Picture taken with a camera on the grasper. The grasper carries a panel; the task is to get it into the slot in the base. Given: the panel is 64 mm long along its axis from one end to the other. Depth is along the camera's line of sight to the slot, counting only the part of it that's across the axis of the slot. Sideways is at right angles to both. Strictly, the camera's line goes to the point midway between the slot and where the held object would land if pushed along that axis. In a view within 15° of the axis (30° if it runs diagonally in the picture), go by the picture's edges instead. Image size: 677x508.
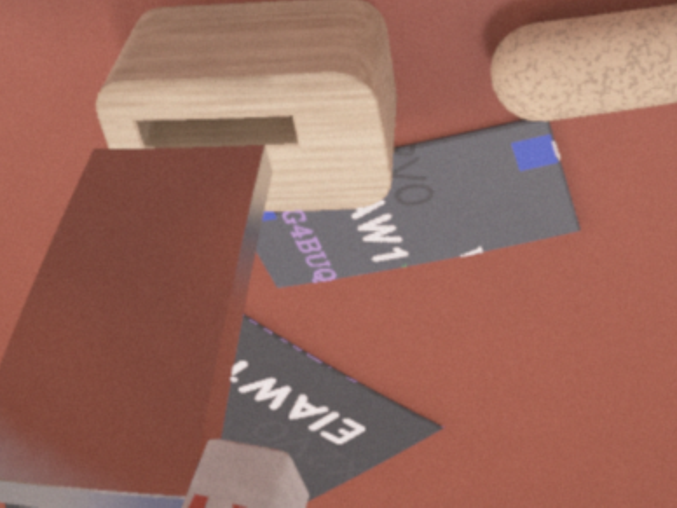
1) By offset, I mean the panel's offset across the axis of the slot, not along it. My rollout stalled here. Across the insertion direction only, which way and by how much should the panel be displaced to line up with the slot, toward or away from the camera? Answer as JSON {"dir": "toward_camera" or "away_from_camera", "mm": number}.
{"dir": "away_from_camera", "mm": 8.6}
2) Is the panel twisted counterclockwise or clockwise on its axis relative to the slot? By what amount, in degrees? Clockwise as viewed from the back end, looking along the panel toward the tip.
0 degrees
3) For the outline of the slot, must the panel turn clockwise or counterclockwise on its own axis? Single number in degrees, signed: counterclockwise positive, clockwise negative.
0
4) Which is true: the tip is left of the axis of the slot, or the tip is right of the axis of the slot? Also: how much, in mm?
left, 4.1 mm
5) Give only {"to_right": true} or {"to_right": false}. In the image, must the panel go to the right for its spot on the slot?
{"to_right": true}
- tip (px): [181, 160]
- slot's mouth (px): [215, 134]
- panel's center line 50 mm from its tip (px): [103, 408]
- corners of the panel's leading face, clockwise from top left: [93, 147], [265, 143], [273, 171], [104, 175]
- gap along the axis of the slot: 19.8 mm
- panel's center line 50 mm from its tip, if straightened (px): [103, 408]
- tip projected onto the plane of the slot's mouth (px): [206, 91]
